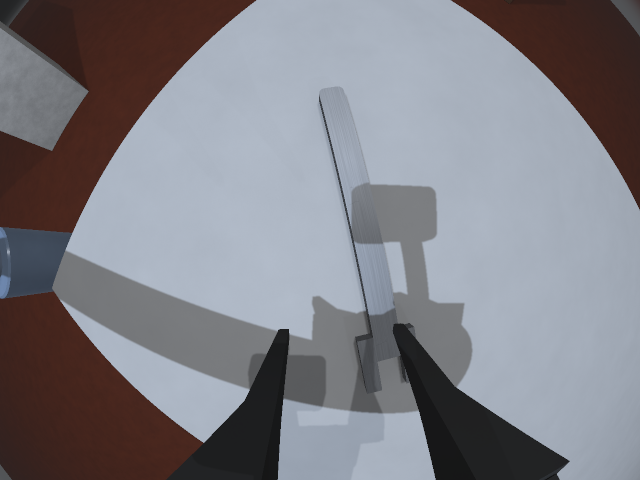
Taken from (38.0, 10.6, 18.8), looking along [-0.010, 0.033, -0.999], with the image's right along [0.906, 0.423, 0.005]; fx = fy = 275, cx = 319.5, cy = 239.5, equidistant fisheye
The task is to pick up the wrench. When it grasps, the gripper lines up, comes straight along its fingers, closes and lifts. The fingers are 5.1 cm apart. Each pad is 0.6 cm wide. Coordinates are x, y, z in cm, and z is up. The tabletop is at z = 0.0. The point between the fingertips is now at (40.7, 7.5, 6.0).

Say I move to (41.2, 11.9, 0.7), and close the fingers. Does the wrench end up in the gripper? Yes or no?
Yes

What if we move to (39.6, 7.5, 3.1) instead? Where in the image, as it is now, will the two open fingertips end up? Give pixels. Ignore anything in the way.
(278, 310) and (365, 307)

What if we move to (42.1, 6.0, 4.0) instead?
(304, 355) and (392, 350)

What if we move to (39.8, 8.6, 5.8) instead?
(280, 304) and (385, 300)

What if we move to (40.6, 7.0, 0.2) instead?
(293, 313) and (366, 310)

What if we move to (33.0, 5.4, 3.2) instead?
(172, 291) and (247, 292)

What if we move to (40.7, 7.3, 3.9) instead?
(291, 324) and (382, 320)

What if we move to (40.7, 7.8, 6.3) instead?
(291, 328) and (398, 323)

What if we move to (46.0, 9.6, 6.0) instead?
(404, 336) and (488, 323)
